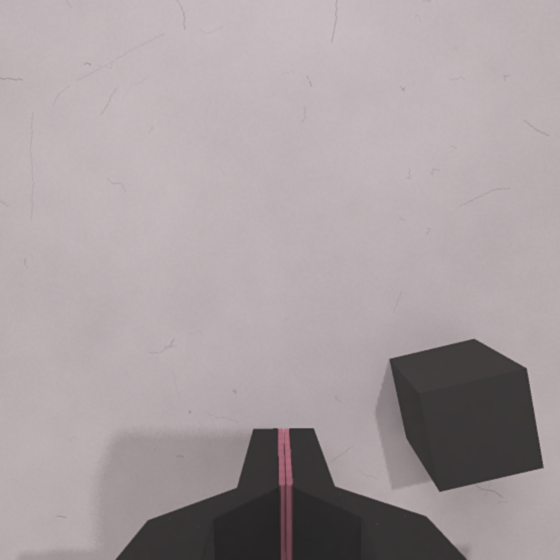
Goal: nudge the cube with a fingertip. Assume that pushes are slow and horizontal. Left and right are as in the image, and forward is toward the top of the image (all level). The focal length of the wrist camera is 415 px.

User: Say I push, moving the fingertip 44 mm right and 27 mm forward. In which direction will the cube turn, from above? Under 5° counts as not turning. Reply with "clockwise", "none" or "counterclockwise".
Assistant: clockwise

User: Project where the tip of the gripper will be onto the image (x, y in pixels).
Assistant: (457, 367)

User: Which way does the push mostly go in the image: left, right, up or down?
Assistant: right

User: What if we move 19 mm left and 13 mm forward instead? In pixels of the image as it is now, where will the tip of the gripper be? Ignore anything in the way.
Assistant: (209, 424)
